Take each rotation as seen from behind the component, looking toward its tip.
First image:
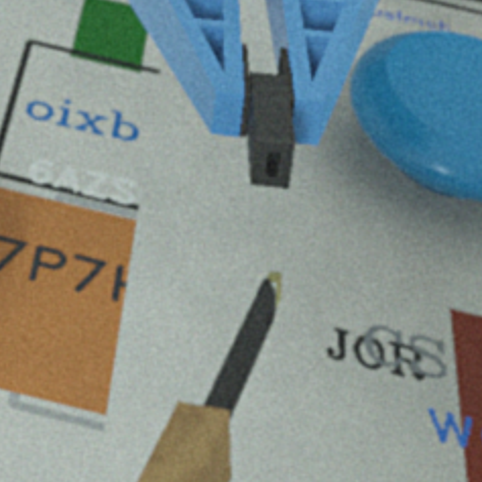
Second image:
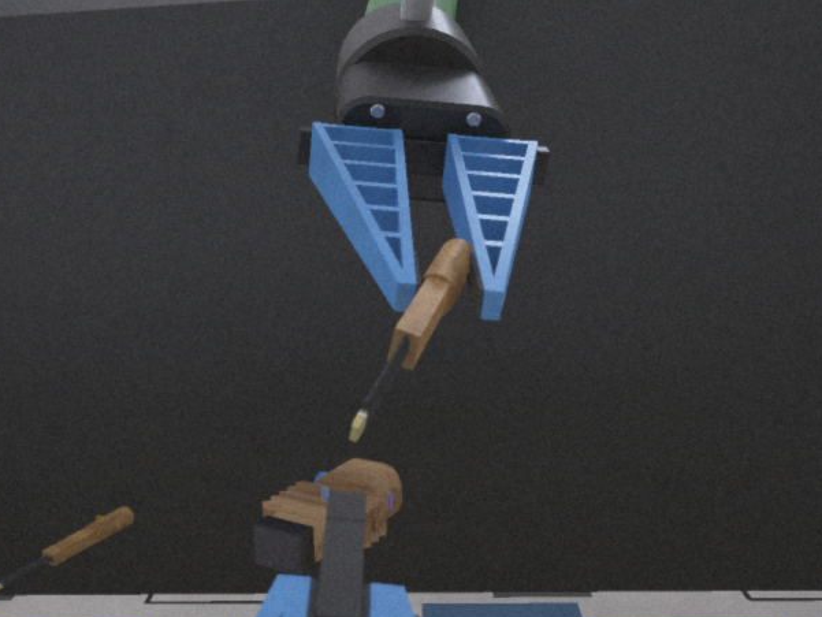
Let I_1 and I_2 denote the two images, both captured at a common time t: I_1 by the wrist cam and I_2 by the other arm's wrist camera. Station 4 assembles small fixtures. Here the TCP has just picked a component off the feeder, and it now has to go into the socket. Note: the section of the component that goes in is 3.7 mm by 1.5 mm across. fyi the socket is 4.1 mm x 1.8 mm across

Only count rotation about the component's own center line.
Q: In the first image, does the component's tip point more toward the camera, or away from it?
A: Away
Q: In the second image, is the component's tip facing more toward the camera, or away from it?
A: Toward
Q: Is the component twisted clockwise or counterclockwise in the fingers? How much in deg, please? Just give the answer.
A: 7° counterclockwise
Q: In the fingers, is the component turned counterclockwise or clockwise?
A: Counterclockwise
